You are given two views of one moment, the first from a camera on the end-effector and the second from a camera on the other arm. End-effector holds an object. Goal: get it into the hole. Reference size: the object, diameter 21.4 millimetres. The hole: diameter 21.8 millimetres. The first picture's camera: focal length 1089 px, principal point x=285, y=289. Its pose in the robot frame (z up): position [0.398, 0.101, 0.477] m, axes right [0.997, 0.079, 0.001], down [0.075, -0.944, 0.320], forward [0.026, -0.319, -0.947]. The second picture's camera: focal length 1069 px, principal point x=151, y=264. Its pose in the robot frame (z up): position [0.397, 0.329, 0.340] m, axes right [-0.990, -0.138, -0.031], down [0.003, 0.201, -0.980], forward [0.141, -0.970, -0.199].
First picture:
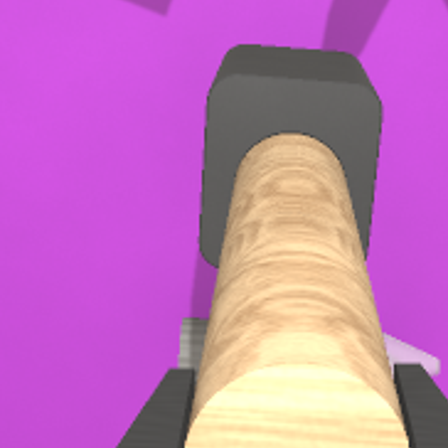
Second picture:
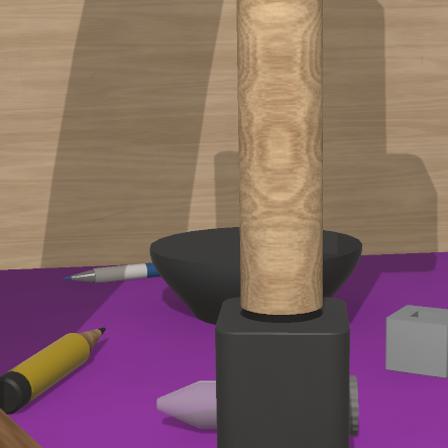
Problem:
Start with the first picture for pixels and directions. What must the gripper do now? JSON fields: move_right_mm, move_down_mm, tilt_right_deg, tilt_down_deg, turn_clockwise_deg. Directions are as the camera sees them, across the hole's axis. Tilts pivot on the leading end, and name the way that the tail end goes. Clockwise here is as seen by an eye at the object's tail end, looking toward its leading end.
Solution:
{"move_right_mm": 0.0, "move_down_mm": 0.1, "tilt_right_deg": 0, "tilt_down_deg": 0, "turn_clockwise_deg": 0}
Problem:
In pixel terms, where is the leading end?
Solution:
x=290, y=188
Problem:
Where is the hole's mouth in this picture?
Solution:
x=290, y=187
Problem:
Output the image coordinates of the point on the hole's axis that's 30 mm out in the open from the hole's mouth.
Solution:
x=291, y=228
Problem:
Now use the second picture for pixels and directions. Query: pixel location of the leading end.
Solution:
x=281, y=304
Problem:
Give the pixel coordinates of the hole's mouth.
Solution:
x=281, y=312
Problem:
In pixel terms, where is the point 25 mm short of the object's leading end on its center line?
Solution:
x=280, y=210
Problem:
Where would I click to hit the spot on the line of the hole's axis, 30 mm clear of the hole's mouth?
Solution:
x=280, y=199
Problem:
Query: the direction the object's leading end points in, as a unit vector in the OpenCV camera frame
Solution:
[0.03, 0.98, 0.20]
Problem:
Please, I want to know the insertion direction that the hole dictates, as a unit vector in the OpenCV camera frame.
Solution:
[0.03, 0.98, 0.20]
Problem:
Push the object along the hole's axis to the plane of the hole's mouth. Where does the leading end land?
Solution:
x=281, y=312
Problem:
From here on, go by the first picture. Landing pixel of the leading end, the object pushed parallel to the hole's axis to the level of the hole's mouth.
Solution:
x=290, y=186
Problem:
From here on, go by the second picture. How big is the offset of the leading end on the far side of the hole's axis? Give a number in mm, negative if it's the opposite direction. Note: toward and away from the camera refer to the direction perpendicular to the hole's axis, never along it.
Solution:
0
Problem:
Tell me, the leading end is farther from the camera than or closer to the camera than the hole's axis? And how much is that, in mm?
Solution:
0 mm
